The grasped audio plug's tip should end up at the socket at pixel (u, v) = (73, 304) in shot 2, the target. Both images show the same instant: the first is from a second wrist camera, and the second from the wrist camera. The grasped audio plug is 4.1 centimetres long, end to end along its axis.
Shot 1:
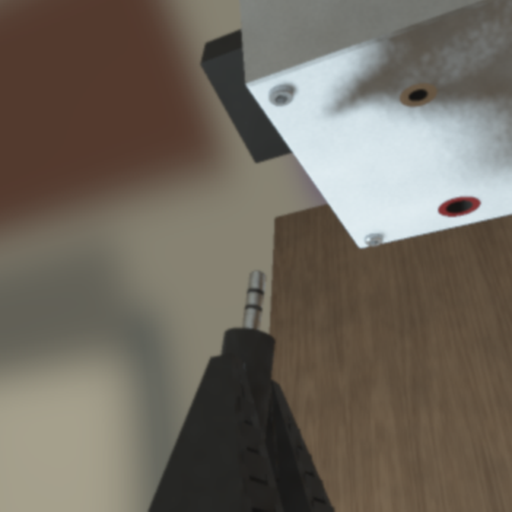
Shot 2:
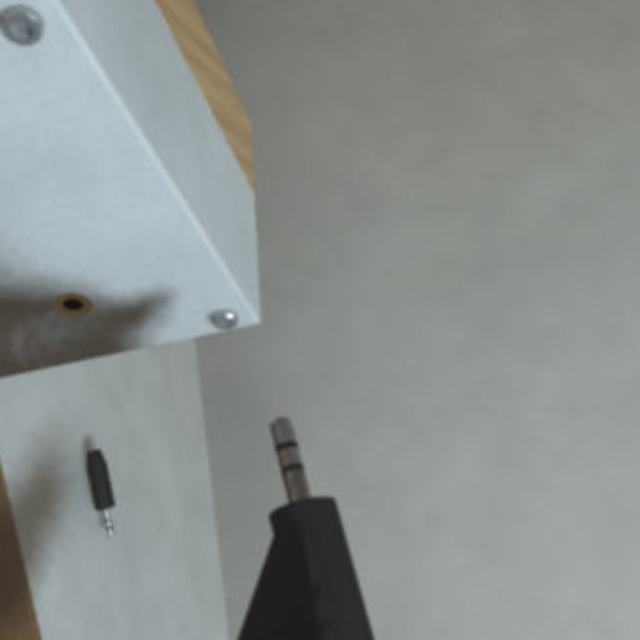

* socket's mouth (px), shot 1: (418, 95)

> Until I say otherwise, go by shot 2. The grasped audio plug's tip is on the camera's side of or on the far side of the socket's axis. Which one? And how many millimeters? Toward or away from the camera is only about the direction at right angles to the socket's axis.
camera's side, 17 mm

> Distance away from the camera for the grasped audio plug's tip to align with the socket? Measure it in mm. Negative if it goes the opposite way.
17
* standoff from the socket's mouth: 31 mm
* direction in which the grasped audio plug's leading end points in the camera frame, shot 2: [-0.21, -0.83, 0.52]
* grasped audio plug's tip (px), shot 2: (279, 420)

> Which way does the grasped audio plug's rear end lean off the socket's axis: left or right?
right

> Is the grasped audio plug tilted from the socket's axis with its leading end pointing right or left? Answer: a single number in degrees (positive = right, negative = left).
-11
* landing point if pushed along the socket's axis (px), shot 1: (249, 149)
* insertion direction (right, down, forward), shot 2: [-0.03, -0.82, 0.58]
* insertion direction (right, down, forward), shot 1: [-0.01, -0.82, 0.57]
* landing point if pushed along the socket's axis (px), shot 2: (269, 255)
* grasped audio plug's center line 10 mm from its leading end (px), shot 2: (295, 482)
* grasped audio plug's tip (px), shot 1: (258, 273)

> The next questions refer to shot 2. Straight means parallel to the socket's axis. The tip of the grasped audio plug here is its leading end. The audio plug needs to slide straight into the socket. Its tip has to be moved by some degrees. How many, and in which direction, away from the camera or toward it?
2 degrees, away from the camera.

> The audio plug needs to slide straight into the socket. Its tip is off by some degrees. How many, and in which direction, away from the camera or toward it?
2 degrees, toward the camera.

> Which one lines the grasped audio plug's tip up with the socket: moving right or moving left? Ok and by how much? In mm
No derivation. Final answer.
left, 35 mm

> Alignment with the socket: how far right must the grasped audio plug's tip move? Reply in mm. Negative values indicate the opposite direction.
-35
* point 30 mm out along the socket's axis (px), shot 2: (57, 454)
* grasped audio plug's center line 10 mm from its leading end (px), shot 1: (252, 318)
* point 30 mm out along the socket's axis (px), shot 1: (452, 219)

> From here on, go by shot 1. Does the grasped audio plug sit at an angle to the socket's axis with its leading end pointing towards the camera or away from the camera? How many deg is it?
away, 5°

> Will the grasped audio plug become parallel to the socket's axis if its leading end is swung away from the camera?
no

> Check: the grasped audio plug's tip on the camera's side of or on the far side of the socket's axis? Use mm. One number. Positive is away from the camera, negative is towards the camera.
9

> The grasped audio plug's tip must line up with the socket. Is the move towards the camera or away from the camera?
towards
